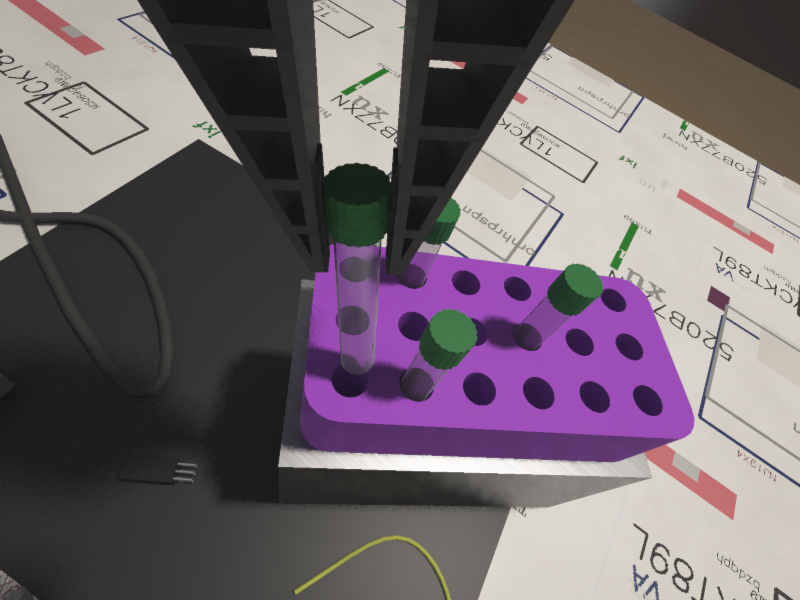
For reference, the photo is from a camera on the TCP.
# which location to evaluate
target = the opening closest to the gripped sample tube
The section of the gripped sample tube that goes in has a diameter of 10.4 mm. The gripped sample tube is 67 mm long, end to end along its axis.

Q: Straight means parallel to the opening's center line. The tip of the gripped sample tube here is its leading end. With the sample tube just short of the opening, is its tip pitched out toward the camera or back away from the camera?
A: Out toward the camera

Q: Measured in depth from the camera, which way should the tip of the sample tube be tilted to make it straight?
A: Away from the camera

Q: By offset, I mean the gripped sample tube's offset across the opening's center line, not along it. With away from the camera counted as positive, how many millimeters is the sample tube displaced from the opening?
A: 3.7 mm

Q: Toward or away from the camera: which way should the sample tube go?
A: Toward the camera

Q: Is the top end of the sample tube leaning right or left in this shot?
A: Left.
